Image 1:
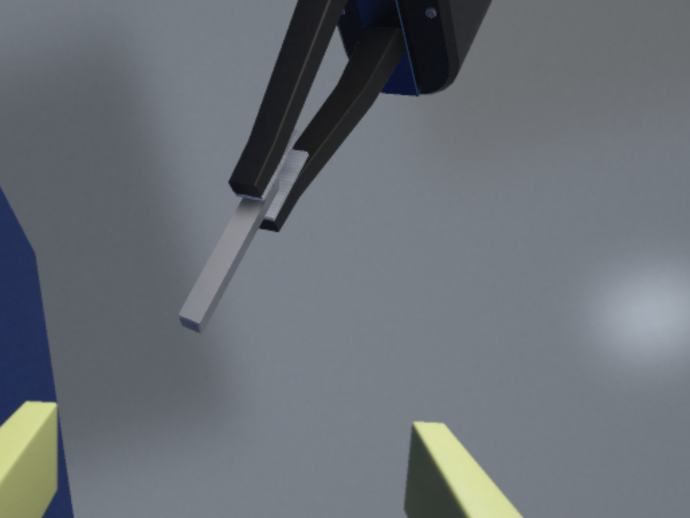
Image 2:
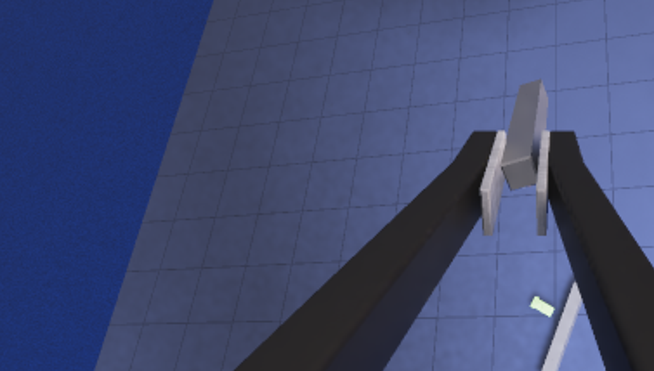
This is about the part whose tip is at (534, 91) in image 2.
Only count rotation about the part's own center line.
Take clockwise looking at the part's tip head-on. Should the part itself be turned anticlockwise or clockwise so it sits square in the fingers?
Anticlockwise

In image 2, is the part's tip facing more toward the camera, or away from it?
Away
